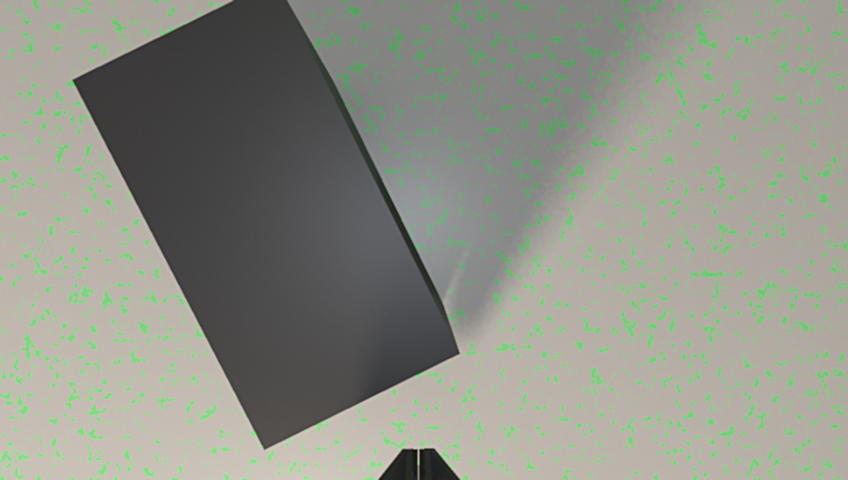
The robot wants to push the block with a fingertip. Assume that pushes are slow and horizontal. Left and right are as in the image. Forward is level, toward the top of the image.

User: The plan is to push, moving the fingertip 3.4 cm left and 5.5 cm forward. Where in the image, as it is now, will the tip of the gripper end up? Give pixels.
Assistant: (312, 299)

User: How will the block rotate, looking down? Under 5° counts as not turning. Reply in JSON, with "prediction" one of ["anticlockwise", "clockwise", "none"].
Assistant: {"prediction": "clockwise"}
